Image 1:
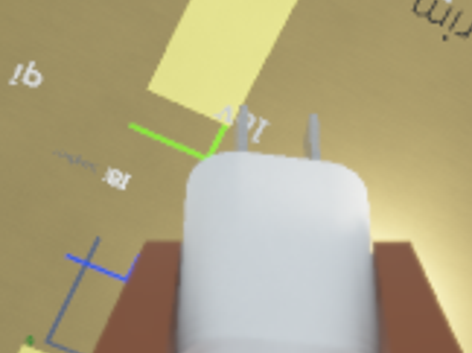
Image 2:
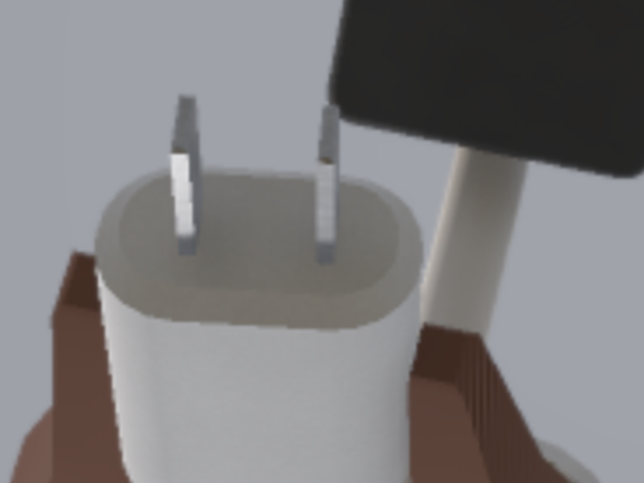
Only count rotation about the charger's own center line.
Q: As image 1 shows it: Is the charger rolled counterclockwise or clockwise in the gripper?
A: Clockwise
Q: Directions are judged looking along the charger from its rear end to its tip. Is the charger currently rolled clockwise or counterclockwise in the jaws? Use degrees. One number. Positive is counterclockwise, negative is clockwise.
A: -10
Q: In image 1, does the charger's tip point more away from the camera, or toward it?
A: Away
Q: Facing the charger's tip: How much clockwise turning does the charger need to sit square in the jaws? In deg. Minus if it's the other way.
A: 10
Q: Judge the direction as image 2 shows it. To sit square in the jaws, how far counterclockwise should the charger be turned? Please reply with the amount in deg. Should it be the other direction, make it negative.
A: -10
